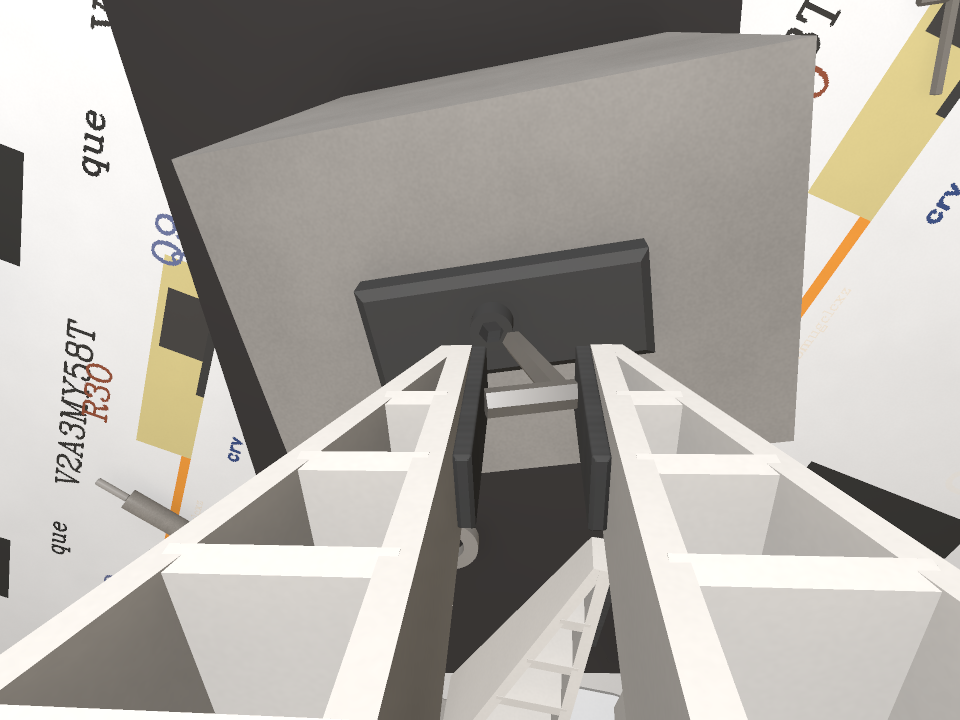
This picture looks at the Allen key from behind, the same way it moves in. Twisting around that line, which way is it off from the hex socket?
Clockwise.
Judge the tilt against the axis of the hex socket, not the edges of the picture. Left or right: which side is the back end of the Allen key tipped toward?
Right
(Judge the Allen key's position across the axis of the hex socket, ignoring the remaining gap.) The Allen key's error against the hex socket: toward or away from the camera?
Toward
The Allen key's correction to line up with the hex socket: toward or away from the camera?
Away
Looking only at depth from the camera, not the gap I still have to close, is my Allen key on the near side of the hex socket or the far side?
It's on the near side.
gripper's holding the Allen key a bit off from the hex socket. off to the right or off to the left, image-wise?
to the right
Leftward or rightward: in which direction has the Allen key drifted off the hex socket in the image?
Rightward
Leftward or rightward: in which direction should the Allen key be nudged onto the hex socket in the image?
Leftward
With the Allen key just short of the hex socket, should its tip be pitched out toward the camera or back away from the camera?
Out toward the camera
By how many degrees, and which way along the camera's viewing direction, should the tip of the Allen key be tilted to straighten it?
13° toward the camera
